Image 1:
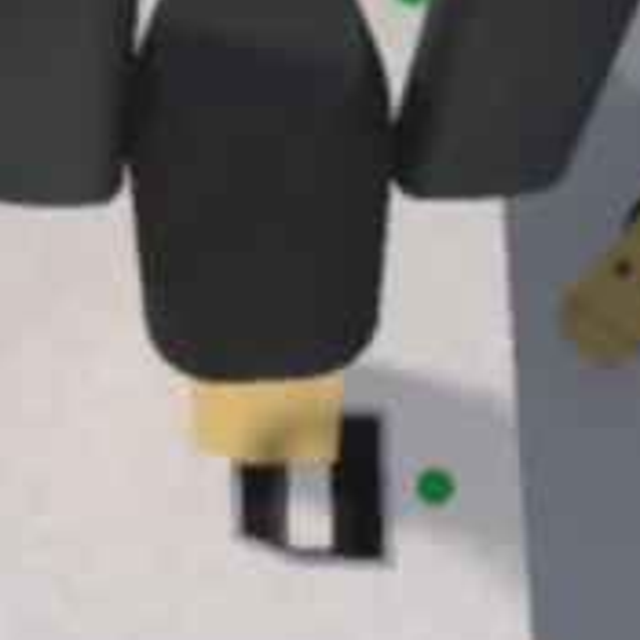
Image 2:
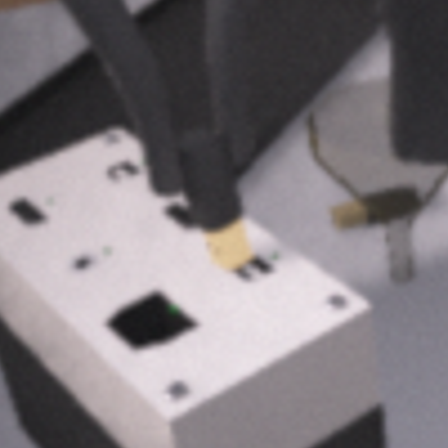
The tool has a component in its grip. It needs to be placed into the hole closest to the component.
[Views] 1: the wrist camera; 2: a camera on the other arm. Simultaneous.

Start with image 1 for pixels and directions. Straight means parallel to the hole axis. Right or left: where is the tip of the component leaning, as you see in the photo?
right

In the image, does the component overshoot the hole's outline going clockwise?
No.

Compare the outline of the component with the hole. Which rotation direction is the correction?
Clockwise

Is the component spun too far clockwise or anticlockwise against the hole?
anticlockwise

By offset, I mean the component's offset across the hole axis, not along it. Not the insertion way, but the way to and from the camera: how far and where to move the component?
3.2 mm closer to the camera

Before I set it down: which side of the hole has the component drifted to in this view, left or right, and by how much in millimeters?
Left, 3.8 millimeters
